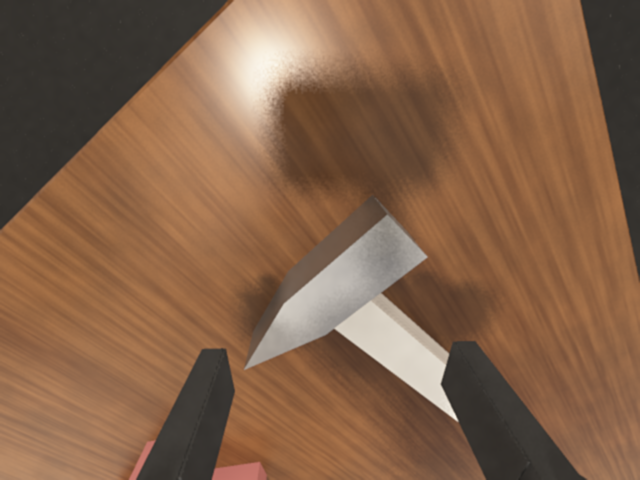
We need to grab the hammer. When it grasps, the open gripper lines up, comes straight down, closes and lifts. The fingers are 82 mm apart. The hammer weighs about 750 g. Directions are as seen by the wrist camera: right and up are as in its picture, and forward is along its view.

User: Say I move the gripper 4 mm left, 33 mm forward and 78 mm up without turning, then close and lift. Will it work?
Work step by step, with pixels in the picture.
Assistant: Open fingertips: [243, 181] and [406, 179]
Their height above the table: 5 mm
Way in: clear.
The fingers overlap it by 26 mm from their tips.
They only catch its edge, so the first finger pushes it aside.
Answer: No.

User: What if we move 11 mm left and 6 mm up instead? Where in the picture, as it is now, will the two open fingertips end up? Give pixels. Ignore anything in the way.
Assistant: [202, 354] and [418, 348]

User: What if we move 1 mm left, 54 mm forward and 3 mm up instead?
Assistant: [260, 320] and [401, 316]

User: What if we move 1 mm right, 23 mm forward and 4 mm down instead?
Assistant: [248, 355] and [424, 350]

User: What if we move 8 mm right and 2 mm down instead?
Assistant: [252, 377] and [466, 370]

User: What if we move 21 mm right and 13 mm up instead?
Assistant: [285, 336] and [499, 330]

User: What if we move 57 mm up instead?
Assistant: [230, 219] and [446, 216]

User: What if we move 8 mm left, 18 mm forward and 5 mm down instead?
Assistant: [227, 363] and [410, 357]

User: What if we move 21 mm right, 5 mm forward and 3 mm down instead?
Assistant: [287, 373] and [491, 366]
